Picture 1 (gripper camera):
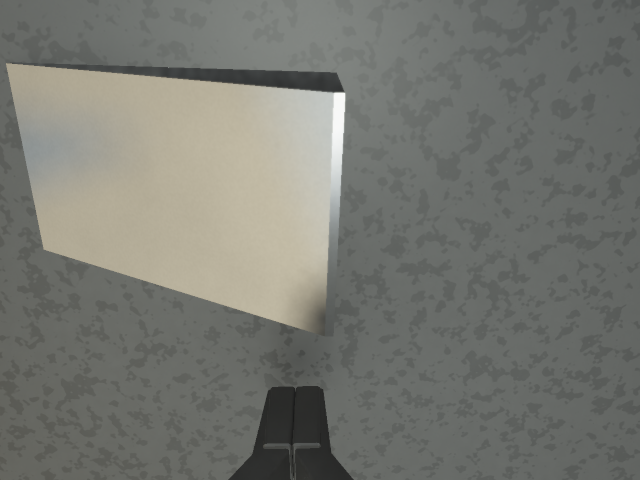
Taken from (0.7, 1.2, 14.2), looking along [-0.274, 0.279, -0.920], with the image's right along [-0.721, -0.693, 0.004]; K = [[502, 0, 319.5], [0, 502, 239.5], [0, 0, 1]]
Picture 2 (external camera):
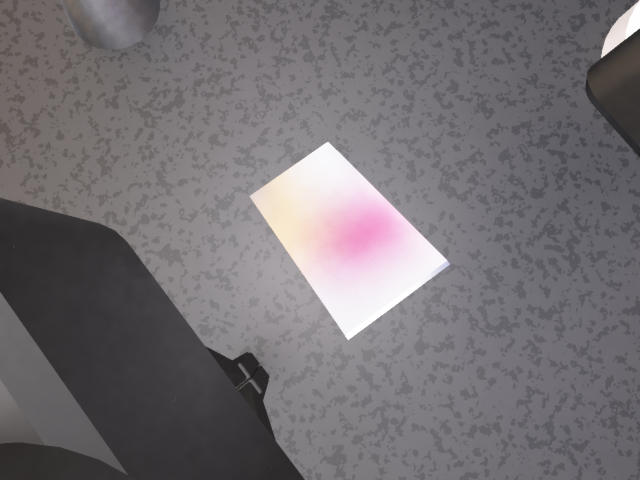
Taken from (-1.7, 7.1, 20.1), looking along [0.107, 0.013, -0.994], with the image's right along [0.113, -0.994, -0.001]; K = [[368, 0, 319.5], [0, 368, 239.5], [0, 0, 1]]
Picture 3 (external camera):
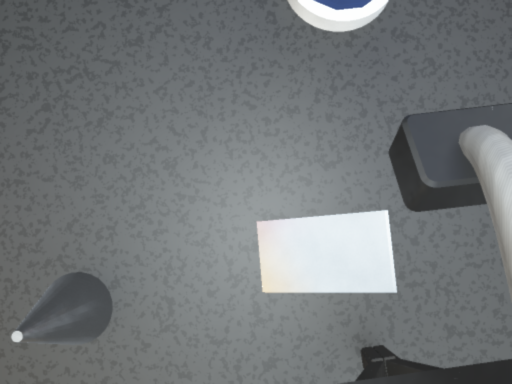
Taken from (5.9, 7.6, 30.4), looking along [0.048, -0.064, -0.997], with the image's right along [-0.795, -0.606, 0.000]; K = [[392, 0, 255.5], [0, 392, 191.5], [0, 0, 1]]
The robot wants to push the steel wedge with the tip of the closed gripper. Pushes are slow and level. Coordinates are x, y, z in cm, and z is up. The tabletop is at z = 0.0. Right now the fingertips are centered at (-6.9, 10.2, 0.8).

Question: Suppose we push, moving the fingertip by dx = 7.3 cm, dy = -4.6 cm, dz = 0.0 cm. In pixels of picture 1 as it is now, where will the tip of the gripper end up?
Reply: (211, 159)

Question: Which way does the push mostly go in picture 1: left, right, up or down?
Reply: up

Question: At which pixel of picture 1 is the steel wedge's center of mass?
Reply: (216, 181)

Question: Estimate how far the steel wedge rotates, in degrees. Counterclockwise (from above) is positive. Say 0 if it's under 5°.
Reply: 0
